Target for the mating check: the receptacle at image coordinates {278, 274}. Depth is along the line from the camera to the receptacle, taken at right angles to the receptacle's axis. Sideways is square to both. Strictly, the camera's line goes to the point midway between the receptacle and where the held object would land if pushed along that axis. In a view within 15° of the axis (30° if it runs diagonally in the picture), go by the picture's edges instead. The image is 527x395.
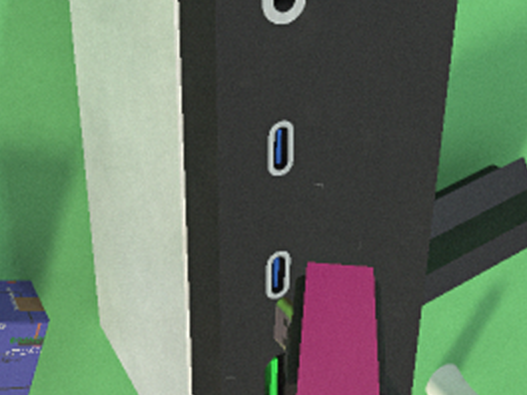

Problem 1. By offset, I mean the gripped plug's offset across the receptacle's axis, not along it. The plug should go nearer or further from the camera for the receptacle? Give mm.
Further, 15 mm.
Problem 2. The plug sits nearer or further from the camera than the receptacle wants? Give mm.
Nearer, 15 mm.
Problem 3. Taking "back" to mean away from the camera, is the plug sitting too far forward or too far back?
too far forward
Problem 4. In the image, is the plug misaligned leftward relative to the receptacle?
Yes
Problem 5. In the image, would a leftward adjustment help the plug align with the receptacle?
No
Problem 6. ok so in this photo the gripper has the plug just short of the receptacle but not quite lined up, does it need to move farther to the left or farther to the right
farther to the right
